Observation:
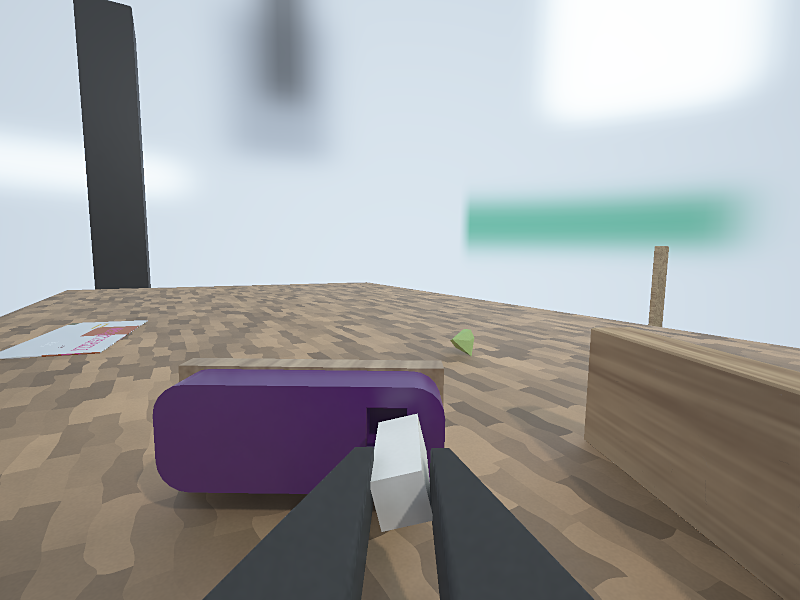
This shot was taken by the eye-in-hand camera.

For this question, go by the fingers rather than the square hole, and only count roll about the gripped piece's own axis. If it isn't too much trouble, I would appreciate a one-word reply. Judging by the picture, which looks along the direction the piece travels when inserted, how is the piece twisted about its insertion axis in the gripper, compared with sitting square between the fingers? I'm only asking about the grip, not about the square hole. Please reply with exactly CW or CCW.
CCW
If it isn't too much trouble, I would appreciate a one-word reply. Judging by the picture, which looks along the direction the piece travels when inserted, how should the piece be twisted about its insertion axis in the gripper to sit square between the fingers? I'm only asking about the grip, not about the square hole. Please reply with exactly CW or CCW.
CW
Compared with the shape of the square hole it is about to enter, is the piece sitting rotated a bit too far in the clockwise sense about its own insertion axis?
No
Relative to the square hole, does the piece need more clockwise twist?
Yes.
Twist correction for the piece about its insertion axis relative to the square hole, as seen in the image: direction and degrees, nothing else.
clockwise 14°
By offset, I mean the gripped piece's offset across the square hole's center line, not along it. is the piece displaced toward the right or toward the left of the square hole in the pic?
toward the right
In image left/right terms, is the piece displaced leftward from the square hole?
No
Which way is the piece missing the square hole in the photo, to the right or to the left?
It's missing it to the right.
